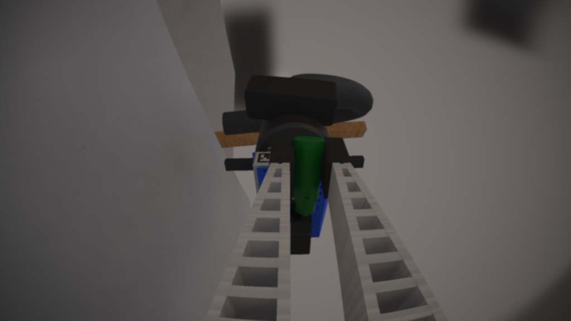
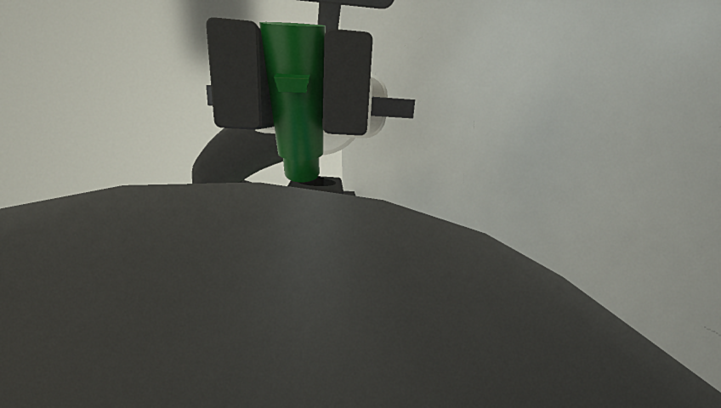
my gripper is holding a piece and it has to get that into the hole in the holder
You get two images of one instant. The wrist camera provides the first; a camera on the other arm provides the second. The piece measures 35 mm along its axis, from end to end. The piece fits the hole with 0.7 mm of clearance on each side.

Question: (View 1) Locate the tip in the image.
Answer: (304, 210)

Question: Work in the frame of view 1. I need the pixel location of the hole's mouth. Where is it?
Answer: (296, 210)

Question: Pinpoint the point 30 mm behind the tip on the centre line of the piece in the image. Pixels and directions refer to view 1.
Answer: (308, 151)

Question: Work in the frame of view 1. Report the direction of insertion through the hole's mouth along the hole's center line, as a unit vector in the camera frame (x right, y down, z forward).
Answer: [0.03, 0.82, 0.57]

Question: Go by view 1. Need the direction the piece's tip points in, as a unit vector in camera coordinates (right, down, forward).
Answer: [-0.03, 0.95, 0.31]

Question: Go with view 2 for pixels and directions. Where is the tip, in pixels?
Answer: (302, 174)

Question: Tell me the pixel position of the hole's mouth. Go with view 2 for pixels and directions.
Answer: (316, 181)

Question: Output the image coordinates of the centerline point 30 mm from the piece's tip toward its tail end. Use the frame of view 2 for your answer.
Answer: (294, 53)

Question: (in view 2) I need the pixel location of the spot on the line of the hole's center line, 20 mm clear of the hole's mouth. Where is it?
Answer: (319, 105)

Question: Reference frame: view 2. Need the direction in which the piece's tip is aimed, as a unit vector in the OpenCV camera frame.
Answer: [-0.05, 0.83, 0.56]

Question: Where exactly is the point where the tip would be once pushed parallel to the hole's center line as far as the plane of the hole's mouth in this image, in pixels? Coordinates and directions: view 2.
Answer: (302, 179)

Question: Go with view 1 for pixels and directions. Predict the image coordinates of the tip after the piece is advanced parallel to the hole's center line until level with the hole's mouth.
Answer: (304, 212)

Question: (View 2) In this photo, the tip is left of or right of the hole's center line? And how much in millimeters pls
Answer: Left, 3.9 mm

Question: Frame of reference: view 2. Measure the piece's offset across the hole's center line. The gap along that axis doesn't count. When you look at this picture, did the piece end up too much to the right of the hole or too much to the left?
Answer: left

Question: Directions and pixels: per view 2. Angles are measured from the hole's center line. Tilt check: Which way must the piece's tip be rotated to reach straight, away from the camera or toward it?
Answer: The tip must be rotated 17° toward the camera.

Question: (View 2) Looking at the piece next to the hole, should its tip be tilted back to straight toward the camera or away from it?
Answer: Its tip should be tilted back toward the camera.

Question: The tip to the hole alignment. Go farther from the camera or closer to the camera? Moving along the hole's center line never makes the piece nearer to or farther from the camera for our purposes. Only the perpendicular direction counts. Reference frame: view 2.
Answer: Closer

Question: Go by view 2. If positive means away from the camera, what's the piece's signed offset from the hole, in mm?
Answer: +1.8 mm

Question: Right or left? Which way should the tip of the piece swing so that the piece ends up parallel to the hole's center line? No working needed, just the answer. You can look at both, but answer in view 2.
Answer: Left

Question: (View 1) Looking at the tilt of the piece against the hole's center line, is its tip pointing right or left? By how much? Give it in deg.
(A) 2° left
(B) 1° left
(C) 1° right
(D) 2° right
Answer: A

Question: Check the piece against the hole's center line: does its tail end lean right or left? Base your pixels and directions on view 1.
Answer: Right

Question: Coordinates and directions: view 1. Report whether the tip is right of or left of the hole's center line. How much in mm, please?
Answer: Right, 4.1 mm

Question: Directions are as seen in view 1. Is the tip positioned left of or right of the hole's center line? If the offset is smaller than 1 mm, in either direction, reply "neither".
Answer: Right
